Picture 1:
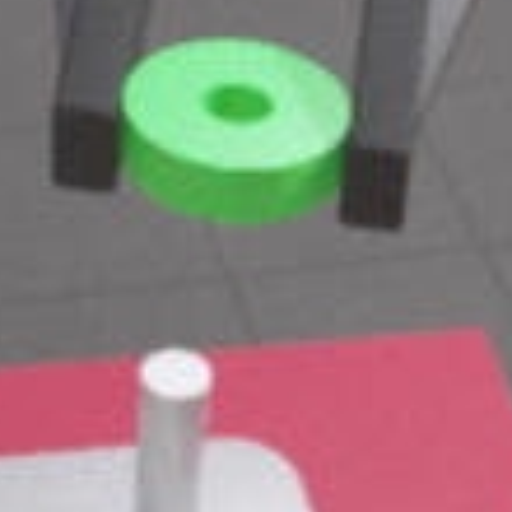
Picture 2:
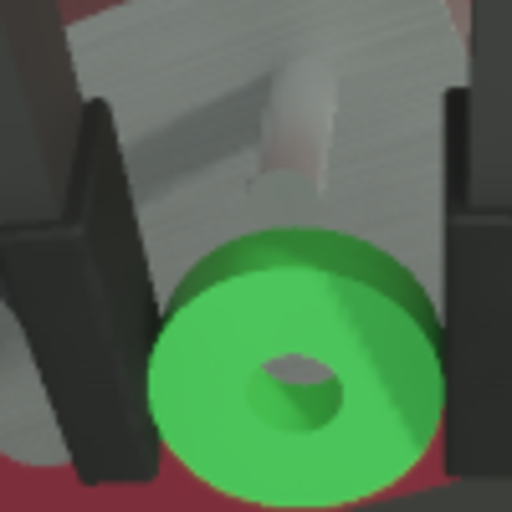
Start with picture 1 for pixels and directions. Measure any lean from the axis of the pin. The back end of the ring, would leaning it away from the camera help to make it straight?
No

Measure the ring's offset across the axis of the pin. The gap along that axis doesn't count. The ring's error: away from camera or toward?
Away from the camera.

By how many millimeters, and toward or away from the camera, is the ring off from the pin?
2.0 mm away from the camera.

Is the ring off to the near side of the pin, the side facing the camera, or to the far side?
far

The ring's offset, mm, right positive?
4.2 mm
